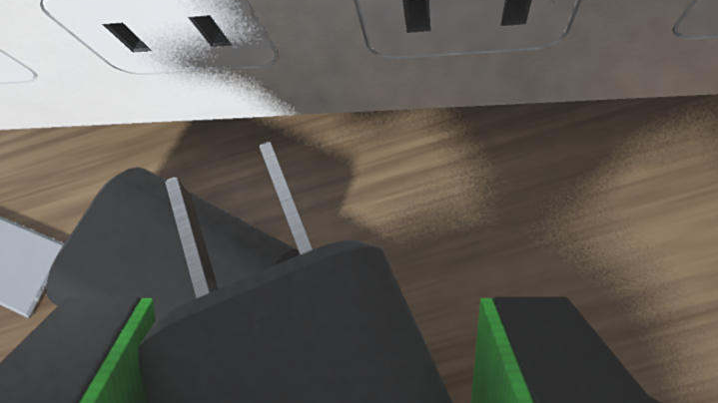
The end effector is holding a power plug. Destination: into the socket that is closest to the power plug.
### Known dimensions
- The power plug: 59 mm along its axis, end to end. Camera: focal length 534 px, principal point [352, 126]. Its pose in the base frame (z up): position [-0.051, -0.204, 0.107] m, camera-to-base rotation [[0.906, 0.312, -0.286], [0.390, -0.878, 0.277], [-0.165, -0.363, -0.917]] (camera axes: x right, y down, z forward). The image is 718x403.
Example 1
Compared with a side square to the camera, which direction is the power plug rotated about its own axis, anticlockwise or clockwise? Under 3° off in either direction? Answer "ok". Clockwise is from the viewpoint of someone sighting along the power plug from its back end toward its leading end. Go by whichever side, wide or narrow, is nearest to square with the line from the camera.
Anticlockwise
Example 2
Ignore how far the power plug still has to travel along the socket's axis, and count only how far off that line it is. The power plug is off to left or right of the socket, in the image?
Right
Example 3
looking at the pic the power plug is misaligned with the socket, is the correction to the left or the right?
to the left
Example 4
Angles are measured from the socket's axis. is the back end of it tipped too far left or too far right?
right
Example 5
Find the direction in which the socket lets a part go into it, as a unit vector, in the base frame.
[-0.38, 0.93, 0.00]
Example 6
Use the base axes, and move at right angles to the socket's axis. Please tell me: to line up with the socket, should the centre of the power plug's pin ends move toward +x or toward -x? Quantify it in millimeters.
8 mm -x
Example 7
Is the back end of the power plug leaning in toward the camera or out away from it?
toward
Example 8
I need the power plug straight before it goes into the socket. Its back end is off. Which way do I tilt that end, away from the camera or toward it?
Away from the camera.
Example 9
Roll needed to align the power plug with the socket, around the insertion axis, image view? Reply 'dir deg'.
ccw 9
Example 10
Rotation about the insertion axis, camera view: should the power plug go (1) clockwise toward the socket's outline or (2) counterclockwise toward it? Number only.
2
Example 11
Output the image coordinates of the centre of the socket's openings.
[168, 35]
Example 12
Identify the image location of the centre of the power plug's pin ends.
[223, 169]
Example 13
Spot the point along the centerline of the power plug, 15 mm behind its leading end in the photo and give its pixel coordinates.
[257, 271]
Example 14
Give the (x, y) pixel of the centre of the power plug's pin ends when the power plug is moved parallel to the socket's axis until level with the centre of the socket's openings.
[236, 48]
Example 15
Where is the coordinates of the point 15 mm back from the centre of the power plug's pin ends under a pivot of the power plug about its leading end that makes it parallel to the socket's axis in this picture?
[211, 284]
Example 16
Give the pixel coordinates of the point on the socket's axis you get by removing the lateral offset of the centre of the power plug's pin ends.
[148, 160]
